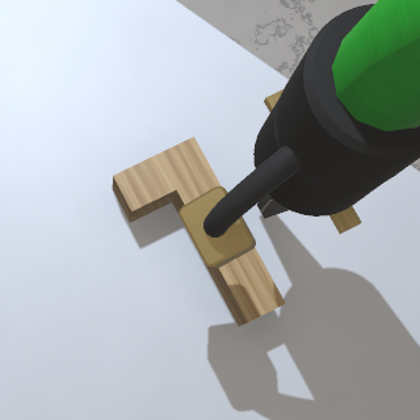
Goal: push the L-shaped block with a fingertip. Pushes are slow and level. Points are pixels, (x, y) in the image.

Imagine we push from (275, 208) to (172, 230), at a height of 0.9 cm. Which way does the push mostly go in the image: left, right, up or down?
left

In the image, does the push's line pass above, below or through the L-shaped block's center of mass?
Through it

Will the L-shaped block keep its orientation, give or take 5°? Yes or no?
Yes
